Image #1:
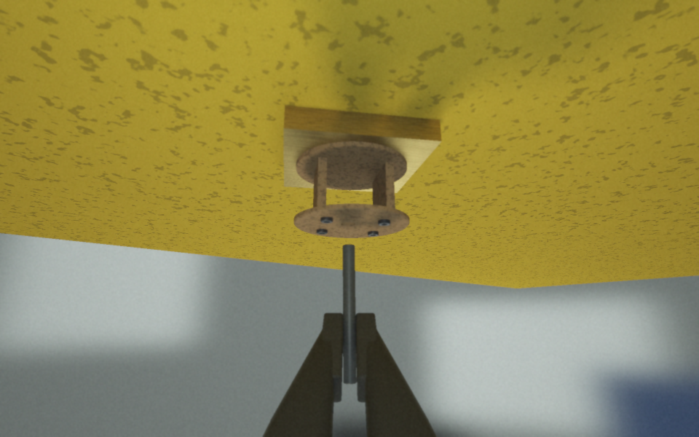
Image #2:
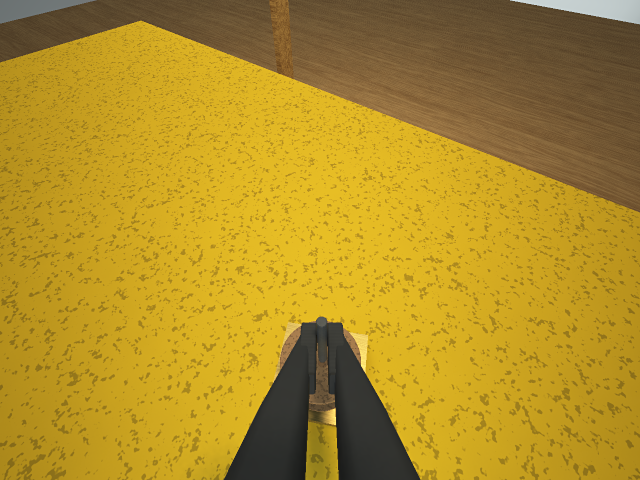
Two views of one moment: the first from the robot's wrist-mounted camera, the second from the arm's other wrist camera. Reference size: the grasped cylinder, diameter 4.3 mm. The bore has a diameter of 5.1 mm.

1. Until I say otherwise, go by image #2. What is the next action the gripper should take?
It's lined up and straight, so push it straight in.
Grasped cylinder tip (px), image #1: x=348, y=245
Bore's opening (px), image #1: x=348, y=224
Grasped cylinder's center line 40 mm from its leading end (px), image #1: x=349, y=367
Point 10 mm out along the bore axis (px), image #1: x=348, y=252
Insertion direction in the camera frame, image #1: [0.00, -0.96, 0.27]
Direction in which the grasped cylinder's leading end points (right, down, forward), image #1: [-0.01, -0.96, 0.27]
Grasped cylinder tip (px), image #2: x=322, y=358
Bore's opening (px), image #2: x=322, y=362
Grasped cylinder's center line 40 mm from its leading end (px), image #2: x=321, y=326
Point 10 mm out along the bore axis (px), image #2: x=322, y=356
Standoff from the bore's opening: 7.6 mm
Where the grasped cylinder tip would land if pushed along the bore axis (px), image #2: x=322, y=362
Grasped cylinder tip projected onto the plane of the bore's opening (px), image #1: x=348, y=224
